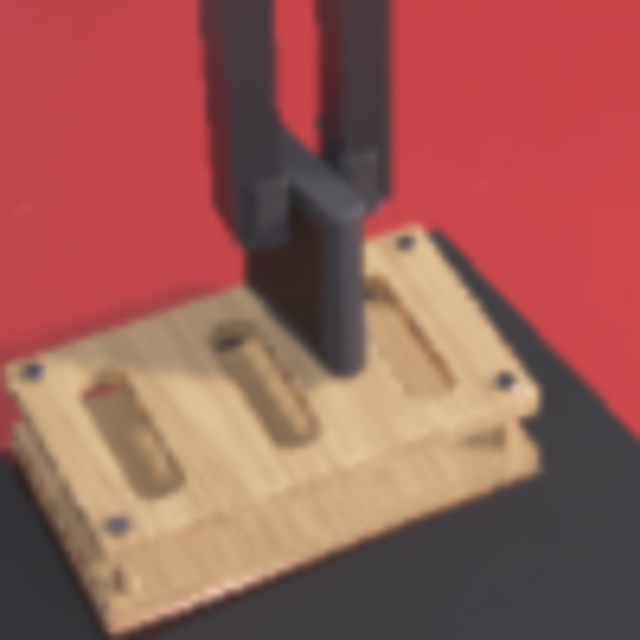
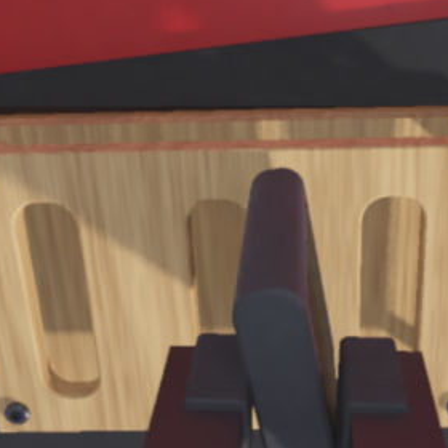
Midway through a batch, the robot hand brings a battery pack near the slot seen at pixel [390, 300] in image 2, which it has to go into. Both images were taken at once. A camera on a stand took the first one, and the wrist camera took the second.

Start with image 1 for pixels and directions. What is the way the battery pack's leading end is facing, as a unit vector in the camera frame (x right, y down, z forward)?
[-0.01, 0.70, 0.72]
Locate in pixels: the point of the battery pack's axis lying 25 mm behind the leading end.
(301, 248)
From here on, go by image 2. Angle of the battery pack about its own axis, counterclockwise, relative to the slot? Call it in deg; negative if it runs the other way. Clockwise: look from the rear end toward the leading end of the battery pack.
9
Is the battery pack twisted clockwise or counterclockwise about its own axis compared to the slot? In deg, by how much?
9° counterclockwise
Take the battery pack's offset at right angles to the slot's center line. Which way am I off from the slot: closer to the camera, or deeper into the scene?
Closer to the camera.
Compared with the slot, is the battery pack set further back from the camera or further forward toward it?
Further forward
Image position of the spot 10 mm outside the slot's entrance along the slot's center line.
(394, 323)
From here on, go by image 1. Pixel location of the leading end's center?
(304, 325)
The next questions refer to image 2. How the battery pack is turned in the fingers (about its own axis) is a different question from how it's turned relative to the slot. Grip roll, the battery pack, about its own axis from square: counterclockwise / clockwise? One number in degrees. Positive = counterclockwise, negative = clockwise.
12
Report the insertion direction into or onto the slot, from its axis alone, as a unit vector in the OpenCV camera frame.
[0.01, -0.48, 0.88]
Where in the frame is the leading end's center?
(294, 270)
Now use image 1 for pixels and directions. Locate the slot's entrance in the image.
(395, 334)
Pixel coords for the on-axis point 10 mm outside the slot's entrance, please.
(395, 304)
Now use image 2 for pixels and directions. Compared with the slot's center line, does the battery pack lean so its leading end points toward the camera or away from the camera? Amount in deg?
0°
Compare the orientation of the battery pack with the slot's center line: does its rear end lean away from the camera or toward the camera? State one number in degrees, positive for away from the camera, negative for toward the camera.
0
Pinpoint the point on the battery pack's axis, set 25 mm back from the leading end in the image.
(293, 332)
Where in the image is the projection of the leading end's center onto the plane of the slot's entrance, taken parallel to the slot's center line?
(294, 262)
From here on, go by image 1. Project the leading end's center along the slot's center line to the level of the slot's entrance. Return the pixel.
(305, 337)
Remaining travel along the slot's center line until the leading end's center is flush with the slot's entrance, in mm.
3.9 mm
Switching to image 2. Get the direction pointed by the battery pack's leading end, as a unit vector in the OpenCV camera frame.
[0.01, -0.48, 0.88]
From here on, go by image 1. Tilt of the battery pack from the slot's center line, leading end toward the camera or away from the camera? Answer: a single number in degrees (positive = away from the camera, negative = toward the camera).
0
